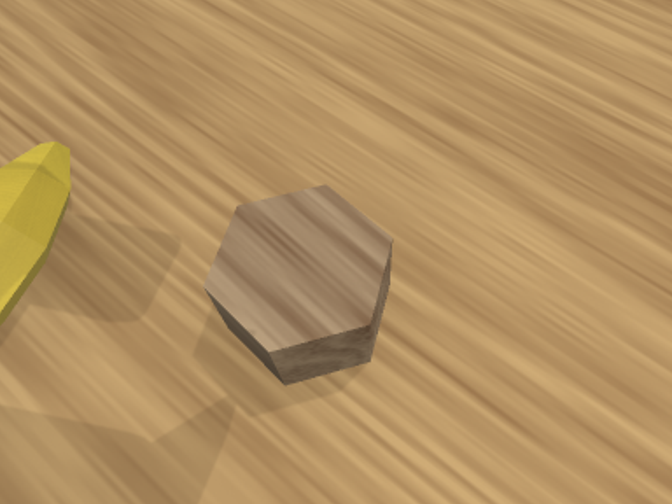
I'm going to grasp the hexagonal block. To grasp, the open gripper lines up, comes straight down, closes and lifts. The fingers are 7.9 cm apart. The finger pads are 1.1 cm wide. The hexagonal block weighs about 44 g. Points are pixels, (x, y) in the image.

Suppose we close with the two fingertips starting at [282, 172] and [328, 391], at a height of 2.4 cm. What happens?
It's held firmly, and lifts cleanly.
